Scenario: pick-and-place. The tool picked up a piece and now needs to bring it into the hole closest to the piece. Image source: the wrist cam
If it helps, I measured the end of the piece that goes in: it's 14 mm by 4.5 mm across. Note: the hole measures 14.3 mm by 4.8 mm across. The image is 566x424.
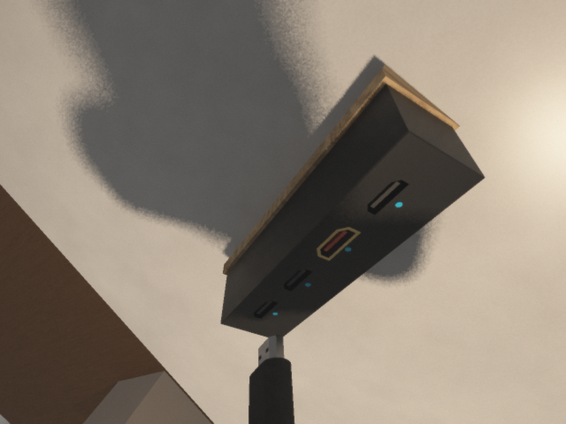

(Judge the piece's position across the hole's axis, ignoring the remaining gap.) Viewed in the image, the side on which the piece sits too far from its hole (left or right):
Right

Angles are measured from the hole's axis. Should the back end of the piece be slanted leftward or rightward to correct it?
It should be slanted leftward.

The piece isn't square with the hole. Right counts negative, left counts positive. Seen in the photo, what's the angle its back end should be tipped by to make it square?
2°

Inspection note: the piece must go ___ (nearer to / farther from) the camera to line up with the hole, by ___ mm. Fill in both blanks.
Farther from, 7.2 mm

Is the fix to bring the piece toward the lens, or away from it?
Away from the lens, 7.2 mm.

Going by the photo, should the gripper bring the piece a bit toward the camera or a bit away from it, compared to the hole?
A bit away from the camera, 7.2 mm.

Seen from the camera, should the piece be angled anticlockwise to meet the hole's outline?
No

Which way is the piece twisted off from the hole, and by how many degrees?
Counterclockwise, 7°

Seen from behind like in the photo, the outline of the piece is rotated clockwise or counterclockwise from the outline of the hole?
counterclockwise
